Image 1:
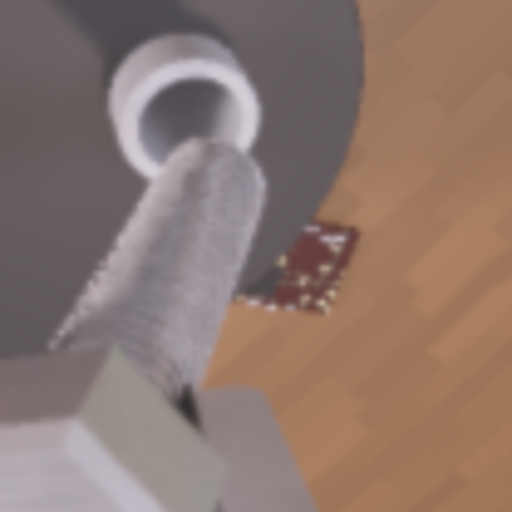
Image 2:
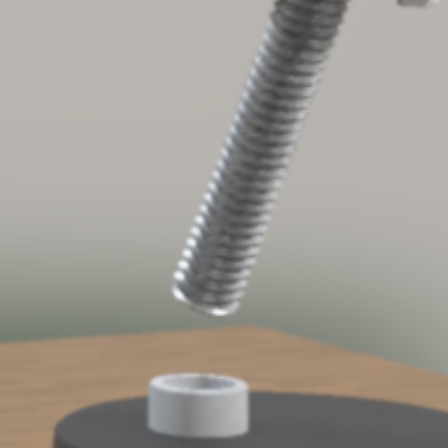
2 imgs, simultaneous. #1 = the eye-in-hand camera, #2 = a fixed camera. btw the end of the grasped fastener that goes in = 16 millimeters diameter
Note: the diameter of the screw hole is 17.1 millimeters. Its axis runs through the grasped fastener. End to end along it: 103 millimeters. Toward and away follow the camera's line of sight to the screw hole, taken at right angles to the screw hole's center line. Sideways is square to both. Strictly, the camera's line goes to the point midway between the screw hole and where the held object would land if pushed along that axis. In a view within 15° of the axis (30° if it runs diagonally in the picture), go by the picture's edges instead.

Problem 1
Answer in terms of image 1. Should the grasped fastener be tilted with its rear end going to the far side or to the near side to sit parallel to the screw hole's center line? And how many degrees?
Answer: 21° to the far side
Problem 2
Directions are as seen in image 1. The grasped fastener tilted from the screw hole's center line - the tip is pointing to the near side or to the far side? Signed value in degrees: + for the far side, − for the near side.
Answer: 21
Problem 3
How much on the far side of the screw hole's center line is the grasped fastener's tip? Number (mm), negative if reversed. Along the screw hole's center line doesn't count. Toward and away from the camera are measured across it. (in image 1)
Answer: 0.0
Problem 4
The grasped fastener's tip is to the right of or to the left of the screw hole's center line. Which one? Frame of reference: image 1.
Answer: Left
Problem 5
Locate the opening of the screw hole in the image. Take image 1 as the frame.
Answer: [190, 125]
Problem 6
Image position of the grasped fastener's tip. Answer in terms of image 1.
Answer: [211, 188]
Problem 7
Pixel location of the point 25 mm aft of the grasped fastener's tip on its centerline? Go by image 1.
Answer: [184, 246]
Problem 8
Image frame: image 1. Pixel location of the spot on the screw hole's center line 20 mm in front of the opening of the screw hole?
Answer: [218, 190]
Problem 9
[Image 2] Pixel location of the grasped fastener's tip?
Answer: [203, 299]
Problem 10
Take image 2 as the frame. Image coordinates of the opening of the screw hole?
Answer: [198, 382]
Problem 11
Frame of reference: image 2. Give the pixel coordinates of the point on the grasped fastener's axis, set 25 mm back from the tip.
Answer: [238, 203]
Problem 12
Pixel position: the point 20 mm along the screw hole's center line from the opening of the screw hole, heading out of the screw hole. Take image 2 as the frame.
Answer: [200, 294]
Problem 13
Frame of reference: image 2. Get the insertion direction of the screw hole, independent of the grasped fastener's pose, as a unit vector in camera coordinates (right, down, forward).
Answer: [-0.02, 1.00, -0.03]
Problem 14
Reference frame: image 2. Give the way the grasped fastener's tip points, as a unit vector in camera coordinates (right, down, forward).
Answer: [-0.29, 0.91, 0.30]
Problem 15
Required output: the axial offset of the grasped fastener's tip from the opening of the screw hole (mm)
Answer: 18.9
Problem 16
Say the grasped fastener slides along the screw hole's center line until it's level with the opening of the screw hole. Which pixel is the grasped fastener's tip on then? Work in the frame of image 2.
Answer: [202, 382]
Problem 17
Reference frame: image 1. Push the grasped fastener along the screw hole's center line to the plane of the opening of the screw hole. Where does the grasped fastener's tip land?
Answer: [185, 127]
